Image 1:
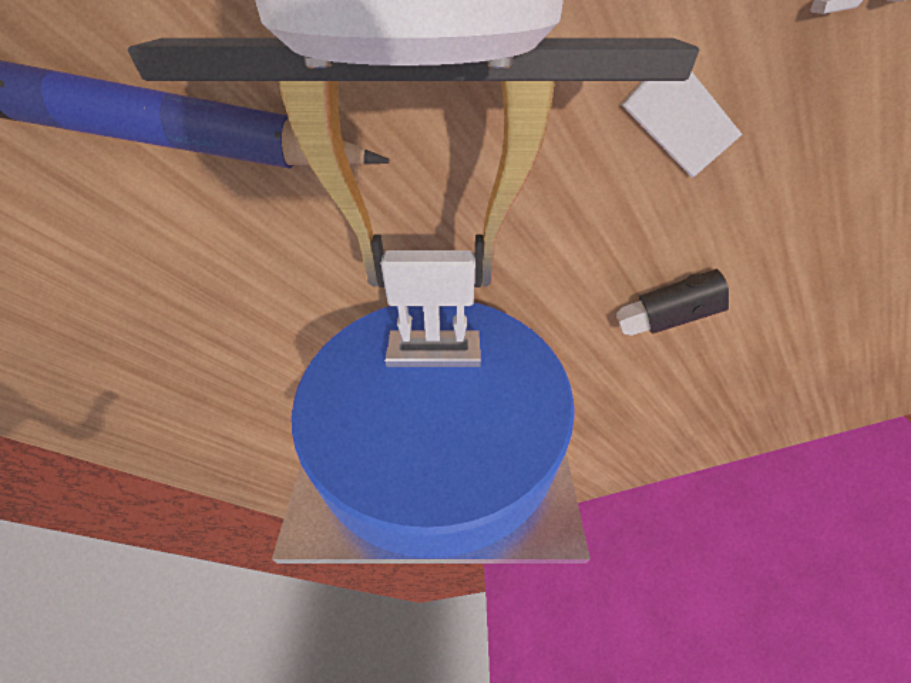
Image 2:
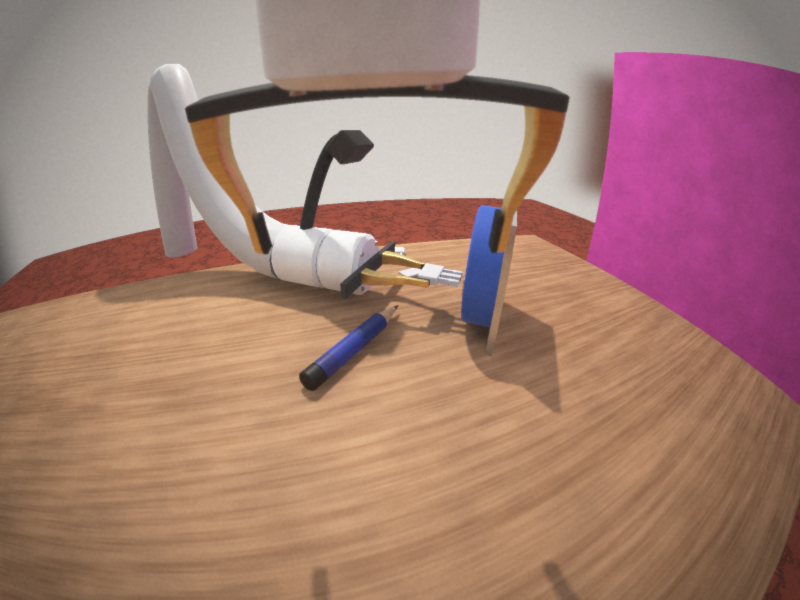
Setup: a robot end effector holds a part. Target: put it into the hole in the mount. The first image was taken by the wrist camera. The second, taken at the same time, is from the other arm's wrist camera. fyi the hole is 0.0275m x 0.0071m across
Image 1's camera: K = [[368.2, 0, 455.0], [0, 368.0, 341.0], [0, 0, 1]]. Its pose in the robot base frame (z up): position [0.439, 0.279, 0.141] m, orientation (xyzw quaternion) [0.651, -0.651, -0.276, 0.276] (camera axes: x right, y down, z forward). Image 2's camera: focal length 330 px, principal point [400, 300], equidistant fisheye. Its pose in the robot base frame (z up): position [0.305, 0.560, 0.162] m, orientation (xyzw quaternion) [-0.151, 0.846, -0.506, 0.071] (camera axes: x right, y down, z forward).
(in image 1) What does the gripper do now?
It's lined up and straight, so push it straight in.
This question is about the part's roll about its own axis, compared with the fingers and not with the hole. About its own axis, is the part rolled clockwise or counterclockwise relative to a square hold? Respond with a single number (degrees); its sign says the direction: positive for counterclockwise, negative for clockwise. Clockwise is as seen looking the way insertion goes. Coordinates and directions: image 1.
0
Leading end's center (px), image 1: [433, 336]
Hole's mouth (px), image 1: [433, 344]
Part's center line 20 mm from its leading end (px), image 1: [430, 296]
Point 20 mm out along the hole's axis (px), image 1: [431, 306]
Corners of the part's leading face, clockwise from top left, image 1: [404, 331], [463, 331], [463, 341], [402, 341]
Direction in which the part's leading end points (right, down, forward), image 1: [0.00, 0.69, 0.72]
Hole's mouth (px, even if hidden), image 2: [465, 280]
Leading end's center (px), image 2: [460, 279]
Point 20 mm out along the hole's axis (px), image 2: [444, 276]
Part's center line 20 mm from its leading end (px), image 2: [439, 275]
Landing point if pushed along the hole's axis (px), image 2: [465, 280]
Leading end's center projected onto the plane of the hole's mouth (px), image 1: [433, 344]
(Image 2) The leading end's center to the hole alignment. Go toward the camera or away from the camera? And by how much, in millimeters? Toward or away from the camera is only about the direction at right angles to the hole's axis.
0.0 mm
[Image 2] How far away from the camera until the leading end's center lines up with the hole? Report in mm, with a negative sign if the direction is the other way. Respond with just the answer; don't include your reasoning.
0.0
